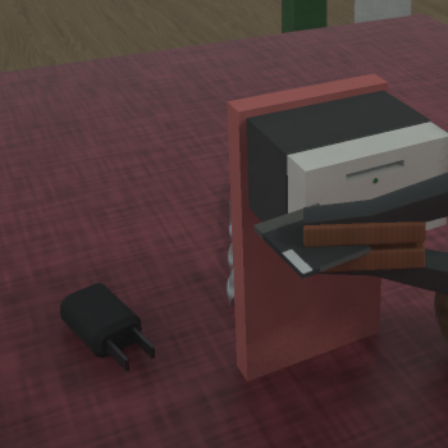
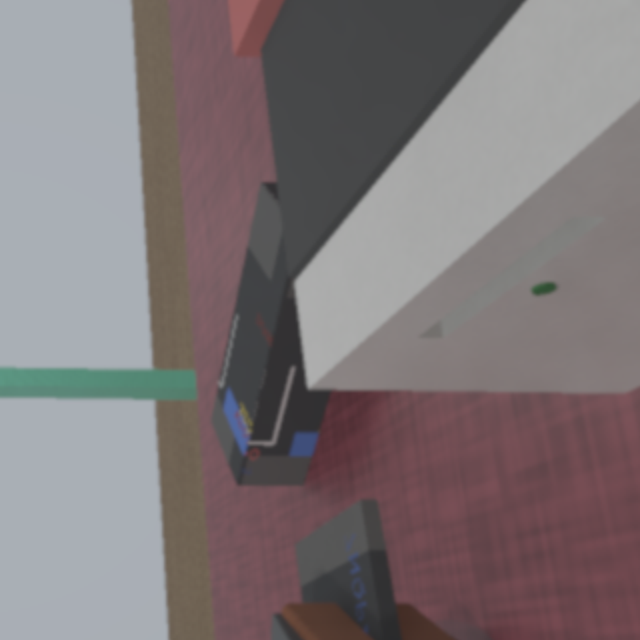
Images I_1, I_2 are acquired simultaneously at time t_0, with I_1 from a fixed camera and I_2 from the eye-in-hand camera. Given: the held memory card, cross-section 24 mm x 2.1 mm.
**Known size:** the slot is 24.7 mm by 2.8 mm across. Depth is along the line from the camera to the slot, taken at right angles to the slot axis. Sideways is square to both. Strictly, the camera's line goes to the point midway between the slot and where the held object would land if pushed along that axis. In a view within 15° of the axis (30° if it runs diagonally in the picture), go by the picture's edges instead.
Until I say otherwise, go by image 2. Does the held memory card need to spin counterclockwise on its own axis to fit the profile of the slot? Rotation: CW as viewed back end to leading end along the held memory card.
no

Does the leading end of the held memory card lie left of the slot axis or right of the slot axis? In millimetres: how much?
left, 19.8 mm

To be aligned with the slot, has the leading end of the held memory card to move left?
no

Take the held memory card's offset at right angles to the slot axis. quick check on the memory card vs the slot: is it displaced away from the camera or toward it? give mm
away from the camera, 37.6 mm

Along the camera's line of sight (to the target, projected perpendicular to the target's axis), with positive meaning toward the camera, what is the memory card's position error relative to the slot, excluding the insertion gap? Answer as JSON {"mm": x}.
{"mm": -37.6}

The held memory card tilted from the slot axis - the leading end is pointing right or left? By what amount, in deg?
left, 1°

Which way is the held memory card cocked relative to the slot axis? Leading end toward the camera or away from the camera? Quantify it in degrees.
away, 3°
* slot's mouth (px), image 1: [375, 170]
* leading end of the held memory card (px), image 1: [286, 216]
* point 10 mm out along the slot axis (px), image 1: [390, 181]
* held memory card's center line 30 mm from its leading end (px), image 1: [334, 259]
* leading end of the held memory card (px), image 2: [332, 523]
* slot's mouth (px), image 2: [498, 286]
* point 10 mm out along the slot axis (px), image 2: [520, 389]
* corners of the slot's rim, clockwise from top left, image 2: [417, 337], [572, 216], [606, 217], [443, 338]
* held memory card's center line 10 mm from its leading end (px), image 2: [343, 600]
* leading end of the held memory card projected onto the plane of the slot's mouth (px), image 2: [319, 423]
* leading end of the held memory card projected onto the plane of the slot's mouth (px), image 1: [269, 198]

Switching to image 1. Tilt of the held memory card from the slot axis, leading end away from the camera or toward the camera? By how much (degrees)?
toward, 2°

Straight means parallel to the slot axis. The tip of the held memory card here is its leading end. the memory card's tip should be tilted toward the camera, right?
no
